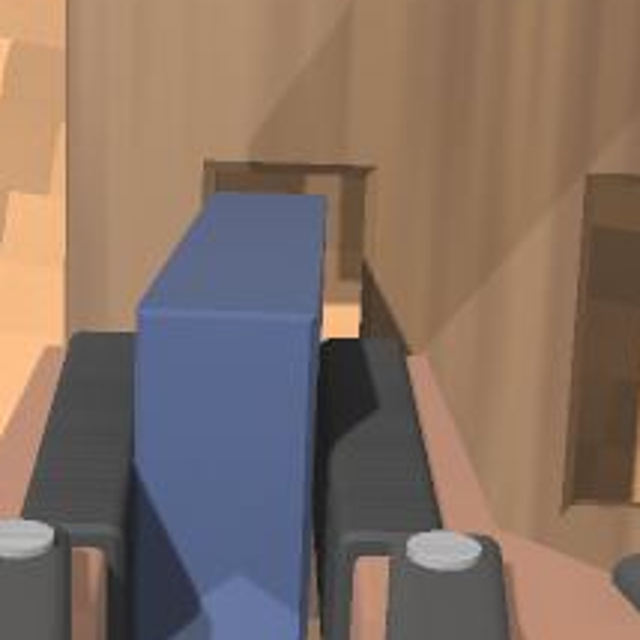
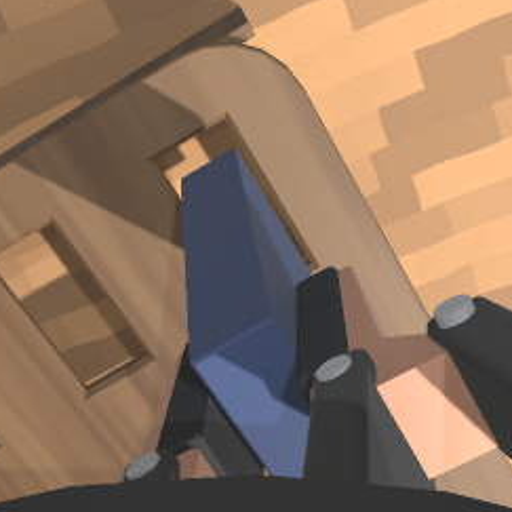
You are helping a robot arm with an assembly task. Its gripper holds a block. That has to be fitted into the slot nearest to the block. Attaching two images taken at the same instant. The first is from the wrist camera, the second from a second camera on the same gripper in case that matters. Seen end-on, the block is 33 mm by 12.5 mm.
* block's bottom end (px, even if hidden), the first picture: (265, 341)
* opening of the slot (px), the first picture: (284, 338)
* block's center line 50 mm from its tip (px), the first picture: (241, 445)
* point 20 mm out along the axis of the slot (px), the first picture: (278, 373)
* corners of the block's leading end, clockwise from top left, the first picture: (217, 195), (322, 198), (311, 481), (210, 477)
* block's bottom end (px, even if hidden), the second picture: (248, 228)
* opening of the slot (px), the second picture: (235, 215)
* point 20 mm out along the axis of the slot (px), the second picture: (242, 249)
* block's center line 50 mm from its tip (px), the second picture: (271, 336)
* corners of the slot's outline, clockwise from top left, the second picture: (153, 162), (224, 119), (312, 265), (245, 303)
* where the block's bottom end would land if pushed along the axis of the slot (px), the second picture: (246, 215)
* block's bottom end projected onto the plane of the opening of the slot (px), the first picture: (268, 328)
